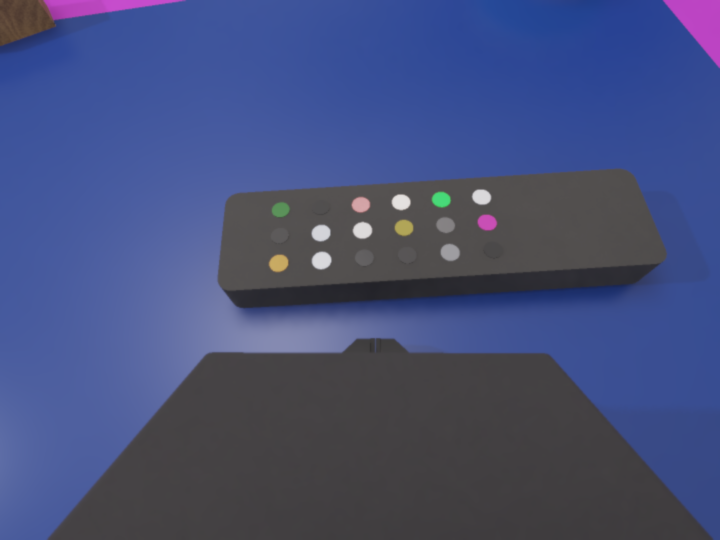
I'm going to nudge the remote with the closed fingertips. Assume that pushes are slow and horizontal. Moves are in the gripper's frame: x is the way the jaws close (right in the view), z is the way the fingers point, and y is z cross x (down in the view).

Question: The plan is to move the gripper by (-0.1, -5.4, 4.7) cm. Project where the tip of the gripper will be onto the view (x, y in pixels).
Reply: (373, 188)

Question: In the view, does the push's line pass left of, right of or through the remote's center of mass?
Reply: Left of it

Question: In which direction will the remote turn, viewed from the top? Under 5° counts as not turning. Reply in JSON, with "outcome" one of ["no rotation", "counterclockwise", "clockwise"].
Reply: {"outcome": "clockwise"}
